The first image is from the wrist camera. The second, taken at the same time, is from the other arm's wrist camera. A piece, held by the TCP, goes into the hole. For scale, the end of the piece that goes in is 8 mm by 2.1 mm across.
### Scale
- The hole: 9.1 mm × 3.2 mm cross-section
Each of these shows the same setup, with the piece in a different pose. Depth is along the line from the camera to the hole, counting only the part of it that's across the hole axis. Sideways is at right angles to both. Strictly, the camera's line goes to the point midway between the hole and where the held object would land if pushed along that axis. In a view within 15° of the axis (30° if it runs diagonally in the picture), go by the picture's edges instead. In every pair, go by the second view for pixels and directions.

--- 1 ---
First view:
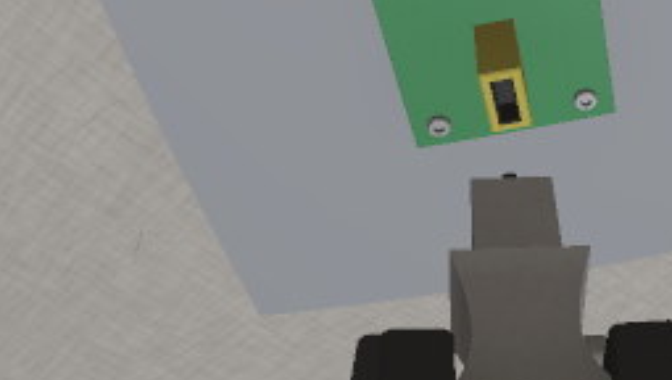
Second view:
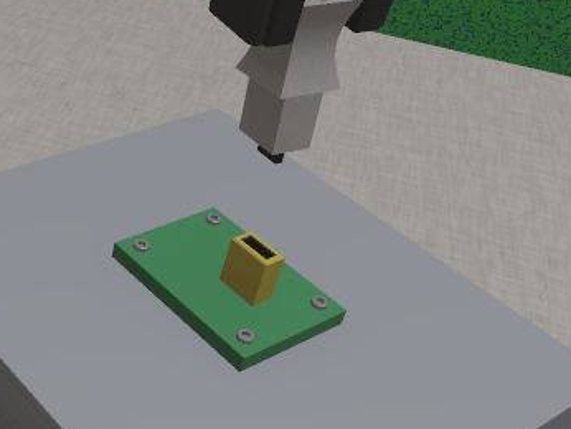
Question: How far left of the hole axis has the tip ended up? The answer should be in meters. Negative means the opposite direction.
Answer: 0.0044
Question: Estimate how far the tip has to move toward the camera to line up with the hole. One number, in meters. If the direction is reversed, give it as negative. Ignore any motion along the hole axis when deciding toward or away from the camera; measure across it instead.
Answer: 0.0019
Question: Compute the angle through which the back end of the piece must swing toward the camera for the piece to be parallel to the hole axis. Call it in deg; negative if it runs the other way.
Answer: 3
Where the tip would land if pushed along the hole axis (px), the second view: (243, 238)

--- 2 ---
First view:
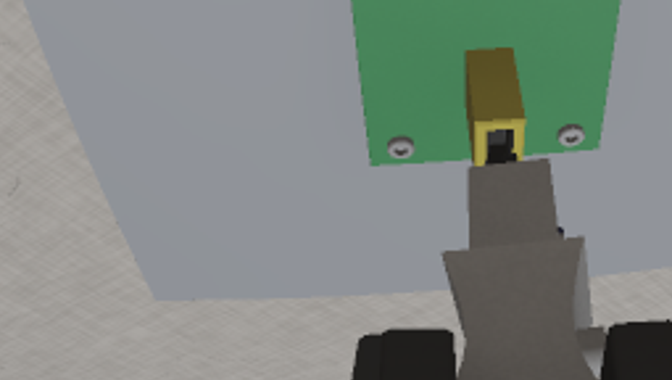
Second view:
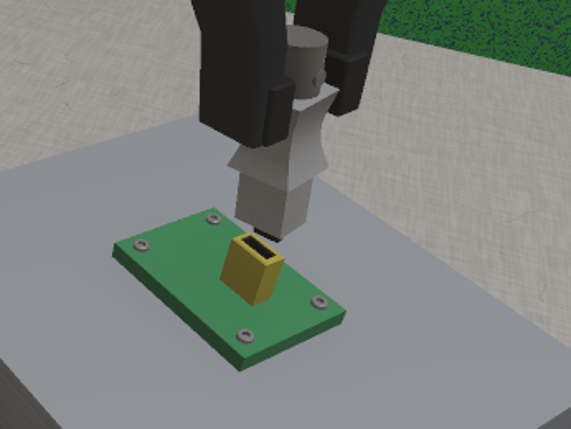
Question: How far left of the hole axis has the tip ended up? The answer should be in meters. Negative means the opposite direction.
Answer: -0.0014
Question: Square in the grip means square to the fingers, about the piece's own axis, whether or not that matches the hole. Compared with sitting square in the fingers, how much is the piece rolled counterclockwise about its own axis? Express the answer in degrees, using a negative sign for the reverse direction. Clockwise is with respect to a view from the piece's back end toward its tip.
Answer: 8
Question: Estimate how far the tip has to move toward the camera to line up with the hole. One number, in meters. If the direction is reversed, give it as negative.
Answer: 0.0009
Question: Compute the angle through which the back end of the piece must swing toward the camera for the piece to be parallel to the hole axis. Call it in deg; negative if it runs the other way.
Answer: 0
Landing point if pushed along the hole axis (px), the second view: (264, 246)

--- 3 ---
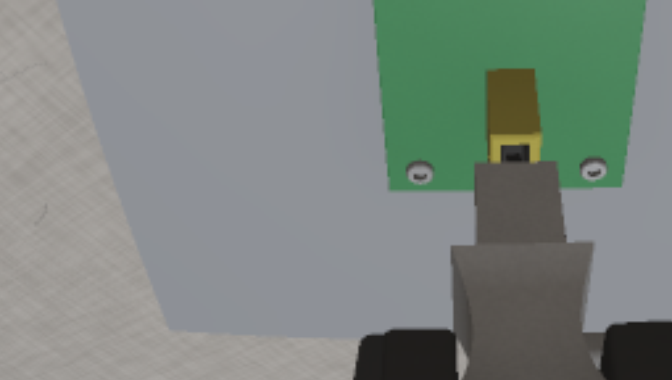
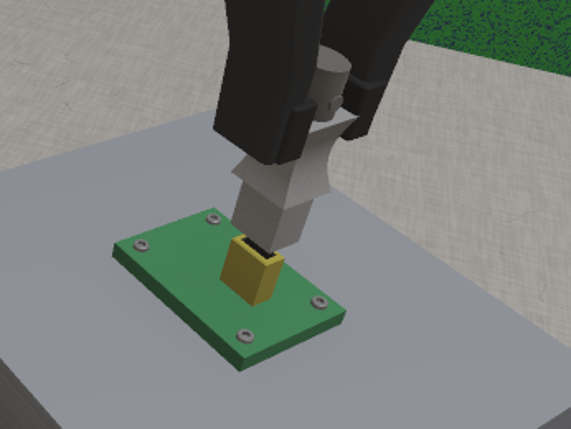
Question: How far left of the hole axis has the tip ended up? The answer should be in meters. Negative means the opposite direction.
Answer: -0.0002
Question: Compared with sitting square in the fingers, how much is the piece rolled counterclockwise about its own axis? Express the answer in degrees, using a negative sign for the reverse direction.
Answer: 0
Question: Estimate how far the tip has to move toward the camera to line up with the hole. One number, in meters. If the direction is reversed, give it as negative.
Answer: -0.0005
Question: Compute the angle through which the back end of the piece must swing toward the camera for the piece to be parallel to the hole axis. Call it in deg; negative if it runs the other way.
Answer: 0
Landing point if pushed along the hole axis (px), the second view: (259, 248)

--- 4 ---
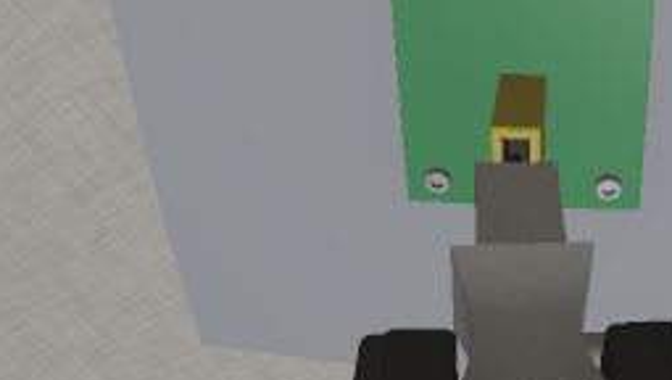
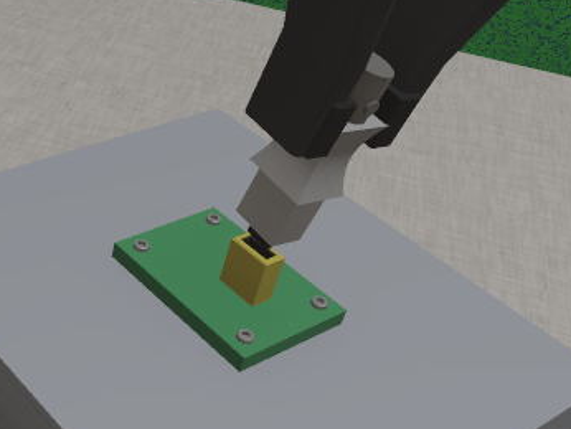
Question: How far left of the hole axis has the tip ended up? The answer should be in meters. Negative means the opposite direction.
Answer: 0.0005
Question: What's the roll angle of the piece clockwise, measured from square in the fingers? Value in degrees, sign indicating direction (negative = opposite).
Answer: 0
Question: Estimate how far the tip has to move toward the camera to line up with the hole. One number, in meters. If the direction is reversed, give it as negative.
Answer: 0.0001
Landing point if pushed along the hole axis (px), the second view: (256, 246)

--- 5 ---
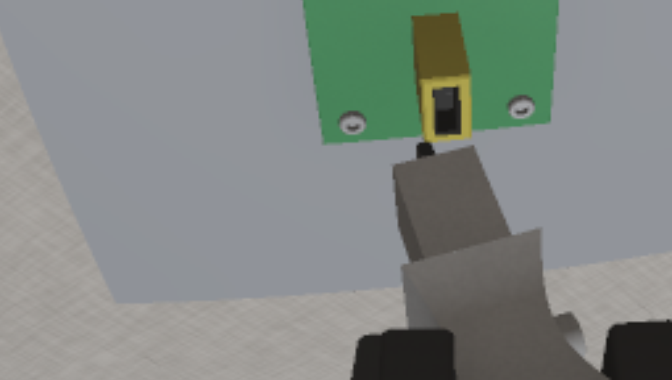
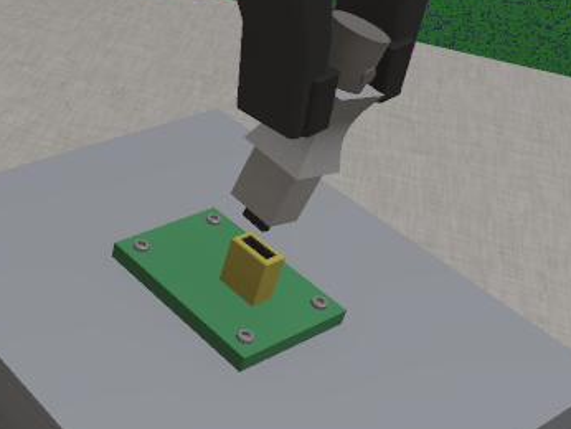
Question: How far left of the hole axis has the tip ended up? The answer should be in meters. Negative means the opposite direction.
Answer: 0.0028
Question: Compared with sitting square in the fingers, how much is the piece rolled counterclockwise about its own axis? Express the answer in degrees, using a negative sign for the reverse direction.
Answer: 0
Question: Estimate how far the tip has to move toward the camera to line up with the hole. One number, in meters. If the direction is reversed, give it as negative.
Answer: -0.0034
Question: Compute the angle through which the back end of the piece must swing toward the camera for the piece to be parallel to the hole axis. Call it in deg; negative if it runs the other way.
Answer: 6
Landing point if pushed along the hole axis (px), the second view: (245, 250)
